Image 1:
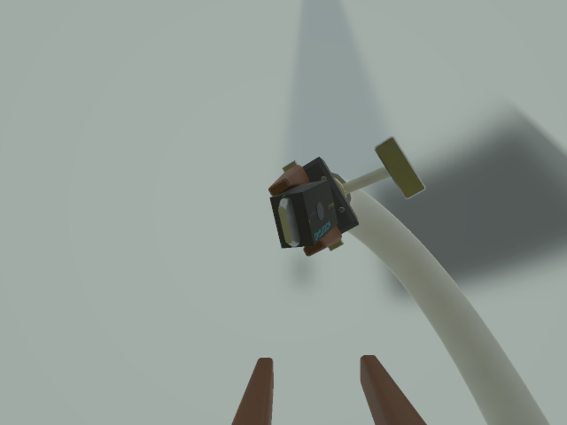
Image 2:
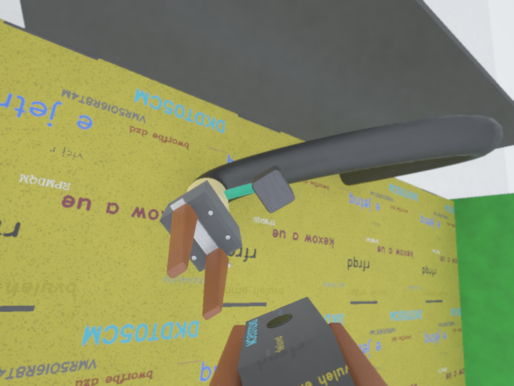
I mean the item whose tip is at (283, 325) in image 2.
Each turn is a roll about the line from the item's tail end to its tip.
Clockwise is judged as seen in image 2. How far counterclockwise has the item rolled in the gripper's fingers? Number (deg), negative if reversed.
19.8

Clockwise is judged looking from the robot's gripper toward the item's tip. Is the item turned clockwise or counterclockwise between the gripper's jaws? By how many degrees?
counterclockwise, 19.8°

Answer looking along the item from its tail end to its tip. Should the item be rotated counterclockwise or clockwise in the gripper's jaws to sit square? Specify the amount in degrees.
clockwise, 19.8°

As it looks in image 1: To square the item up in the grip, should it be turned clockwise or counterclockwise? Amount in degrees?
counterclockwise, 19.8°
